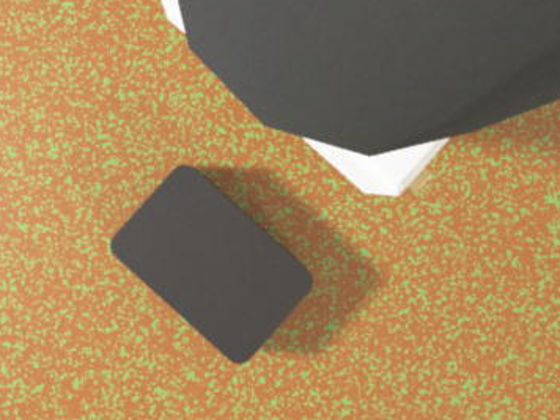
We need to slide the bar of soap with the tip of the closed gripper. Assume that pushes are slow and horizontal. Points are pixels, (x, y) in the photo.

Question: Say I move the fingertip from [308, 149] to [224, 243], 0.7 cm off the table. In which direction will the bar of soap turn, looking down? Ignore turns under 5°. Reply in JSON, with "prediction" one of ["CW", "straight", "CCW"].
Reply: {"prediction": "straight"}
